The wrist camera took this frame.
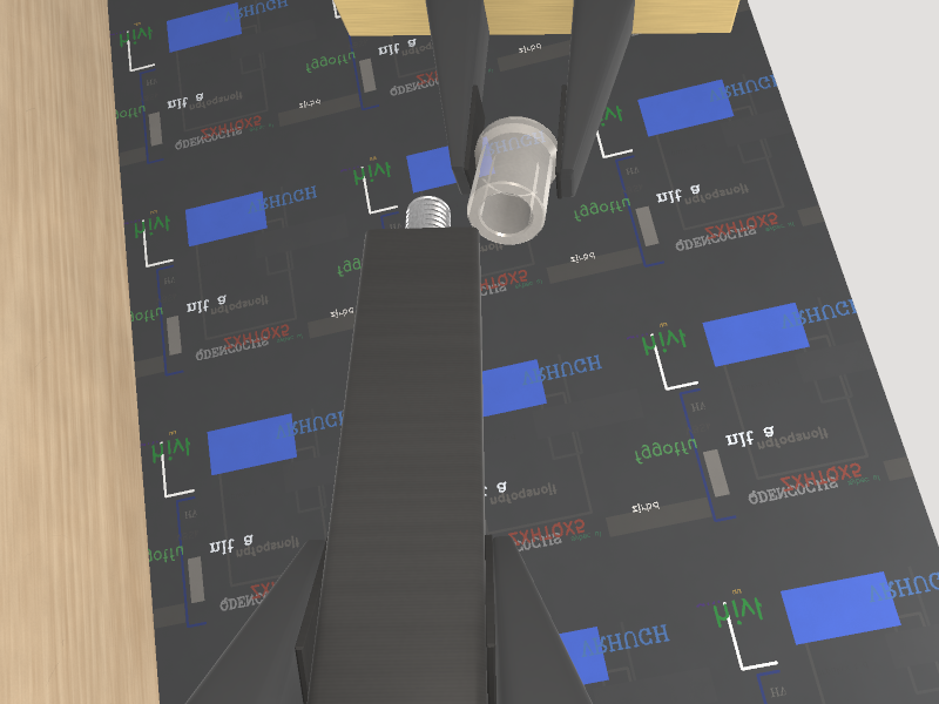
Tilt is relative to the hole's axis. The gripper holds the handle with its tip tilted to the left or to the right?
The tip is tilted to the left.

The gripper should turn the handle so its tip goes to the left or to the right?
So the tip goes to the right.

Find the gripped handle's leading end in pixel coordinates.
[428, 212]

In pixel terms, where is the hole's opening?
[505, 215]

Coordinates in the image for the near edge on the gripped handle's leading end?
[432, 195]

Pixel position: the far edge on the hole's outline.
[499, 234]

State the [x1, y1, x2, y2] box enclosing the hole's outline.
[480, 194, 531, 235]

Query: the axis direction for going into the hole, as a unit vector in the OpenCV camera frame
[0.16, -0.74, 0.66]

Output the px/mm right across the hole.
4.5

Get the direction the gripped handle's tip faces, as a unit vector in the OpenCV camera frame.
[0.00, -0.76, 0.65]

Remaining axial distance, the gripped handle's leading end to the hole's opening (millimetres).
2.8 mm

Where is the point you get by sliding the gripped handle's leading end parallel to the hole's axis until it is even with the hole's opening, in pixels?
[431, 204]

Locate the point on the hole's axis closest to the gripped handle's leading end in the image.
[504, 223]
